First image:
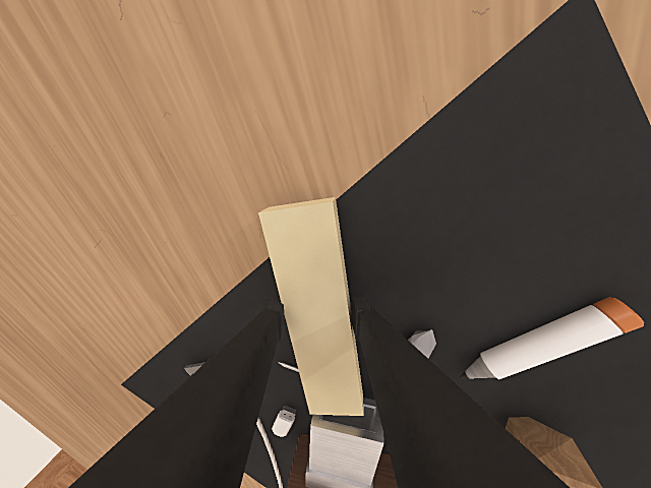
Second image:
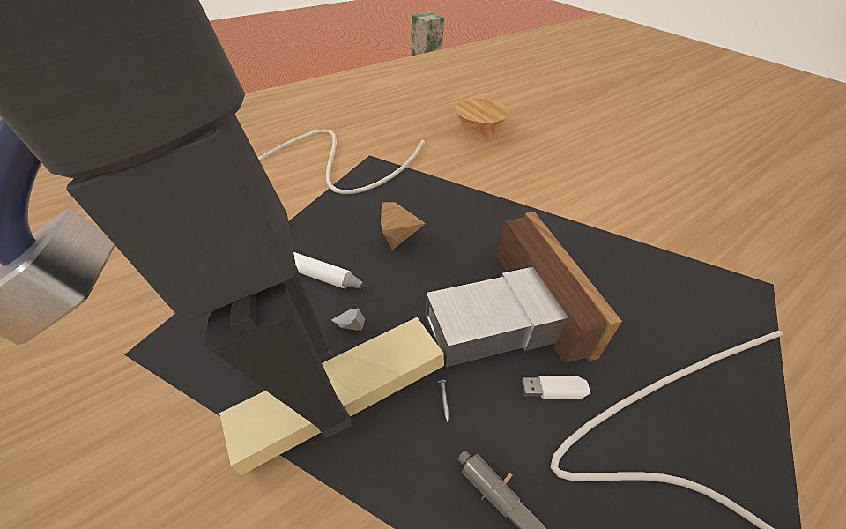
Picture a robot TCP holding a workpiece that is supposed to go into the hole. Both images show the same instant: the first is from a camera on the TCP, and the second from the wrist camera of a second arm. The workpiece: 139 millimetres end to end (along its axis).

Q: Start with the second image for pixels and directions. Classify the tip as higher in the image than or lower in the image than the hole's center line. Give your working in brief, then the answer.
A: Tip at (430, 340), hole at (435, 329)
Gap along the axis ≈ 6.8 mm
Pushed straight in, it lands at (439, 338)
Its miss has a component of 10.0 px down in the image
Scale that way ≈ 1.42 px/mm
Offset = 10.0 / 1.42 = 7.0 mm
=> lower
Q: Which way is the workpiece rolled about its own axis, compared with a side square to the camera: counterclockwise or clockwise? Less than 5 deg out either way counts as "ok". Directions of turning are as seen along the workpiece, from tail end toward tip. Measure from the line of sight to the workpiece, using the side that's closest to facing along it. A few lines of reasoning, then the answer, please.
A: Across its tip, its midline runs from (417, 323) to (443, 359)
Square to the camera, that would run from (418, 317) to (442, 364)
So it's rolled about 33° counterclockwise
=> counterclockwise
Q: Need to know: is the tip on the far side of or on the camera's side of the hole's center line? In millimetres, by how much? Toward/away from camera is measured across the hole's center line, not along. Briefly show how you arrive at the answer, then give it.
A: The second image: tip at (430, 340), hole at (435, 329)
The first image: tip at (337, 404), hole at (348, 412)
Let g be the gap along the axis, d the offset away from the second image's camera, and s the offset downward in the second image
s ≈ 7.0 mm
In the second image it looks 5.5 mm out along the axis: 0.97 g + 0.23 d = 5.5
In the first image it looks 2.9 mm out along the axis: 0.5 g + 0.76 d + 0.42 s = 2.9
Solving: g = 6.7 mm, d = -4.5 mm
=> 4.5 mm to the camera's side
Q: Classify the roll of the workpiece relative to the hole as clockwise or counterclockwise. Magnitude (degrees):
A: 3 deg counterclockwise
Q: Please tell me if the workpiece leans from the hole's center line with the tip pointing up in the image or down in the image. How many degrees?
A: 13 deg up
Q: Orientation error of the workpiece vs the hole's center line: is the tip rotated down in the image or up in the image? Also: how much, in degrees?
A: 13 deg up
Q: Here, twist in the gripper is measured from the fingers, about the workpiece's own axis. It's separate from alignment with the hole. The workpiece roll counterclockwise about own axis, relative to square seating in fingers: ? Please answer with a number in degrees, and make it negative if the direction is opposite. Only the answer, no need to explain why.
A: -8
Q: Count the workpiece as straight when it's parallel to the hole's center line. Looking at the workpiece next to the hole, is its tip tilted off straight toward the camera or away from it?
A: Its tip is tilted off away from the camera.
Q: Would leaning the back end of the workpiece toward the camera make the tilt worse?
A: Yes
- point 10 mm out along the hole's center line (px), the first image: (349, 404)
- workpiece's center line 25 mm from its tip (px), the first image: (331, 377)
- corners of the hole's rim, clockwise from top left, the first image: (324, 396), (374, 407), (374, 431), (320, 418)
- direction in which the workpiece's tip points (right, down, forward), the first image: [0.16, 0.93, 0.34]
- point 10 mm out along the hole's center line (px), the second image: (422, 332)
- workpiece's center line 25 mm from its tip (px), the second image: (398, 356)
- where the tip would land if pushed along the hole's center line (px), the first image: (336, 410)
